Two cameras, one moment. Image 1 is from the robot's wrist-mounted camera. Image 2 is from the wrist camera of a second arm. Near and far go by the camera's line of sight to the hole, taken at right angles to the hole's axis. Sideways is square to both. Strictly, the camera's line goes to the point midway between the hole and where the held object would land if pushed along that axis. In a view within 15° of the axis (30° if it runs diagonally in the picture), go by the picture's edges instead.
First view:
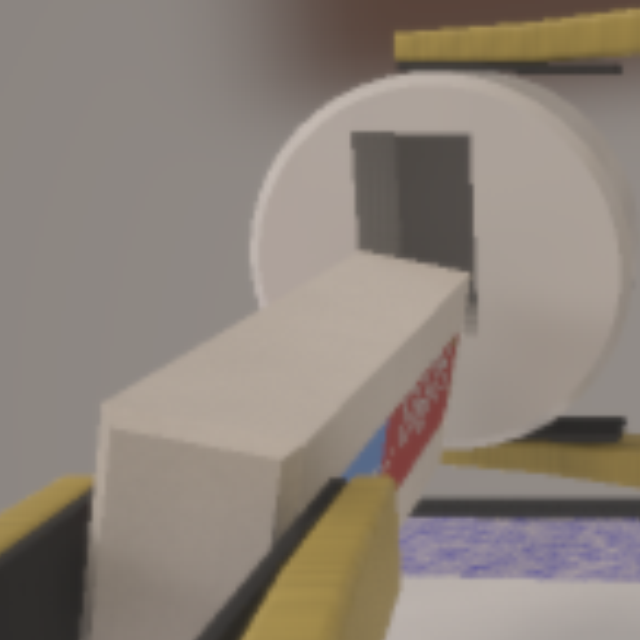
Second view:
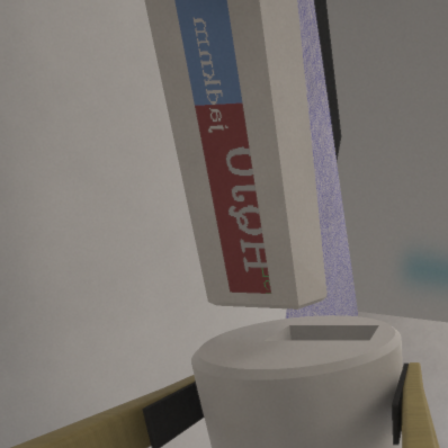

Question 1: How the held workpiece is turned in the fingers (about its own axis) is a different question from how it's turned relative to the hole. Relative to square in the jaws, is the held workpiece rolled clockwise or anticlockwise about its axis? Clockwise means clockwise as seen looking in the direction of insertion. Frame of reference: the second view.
Clockwise
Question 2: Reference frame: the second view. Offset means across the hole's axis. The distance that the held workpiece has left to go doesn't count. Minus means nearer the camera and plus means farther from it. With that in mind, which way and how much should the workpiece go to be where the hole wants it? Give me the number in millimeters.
-8.0 mm
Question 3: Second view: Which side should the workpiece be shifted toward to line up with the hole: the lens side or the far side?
the lens side
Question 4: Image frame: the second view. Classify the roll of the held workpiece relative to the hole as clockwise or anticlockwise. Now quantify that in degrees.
Clockwise, 11 deg
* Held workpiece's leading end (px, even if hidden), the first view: (403, 357)
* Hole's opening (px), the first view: (416, 237)
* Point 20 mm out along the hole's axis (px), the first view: (390, 254)
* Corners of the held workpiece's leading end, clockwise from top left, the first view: (370, 260), (461, 278), (433, 450), (345, 433)
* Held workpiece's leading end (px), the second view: (271, 303)
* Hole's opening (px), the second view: (326, 332)
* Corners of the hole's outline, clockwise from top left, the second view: (264, 340), (289, 325), (379, 325), (369, 340)
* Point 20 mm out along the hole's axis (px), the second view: (320, 275)
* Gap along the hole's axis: 0.0103 m
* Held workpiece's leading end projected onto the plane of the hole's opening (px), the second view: (275, 331)
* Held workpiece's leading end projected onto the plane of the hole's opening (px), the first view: (415, 343)
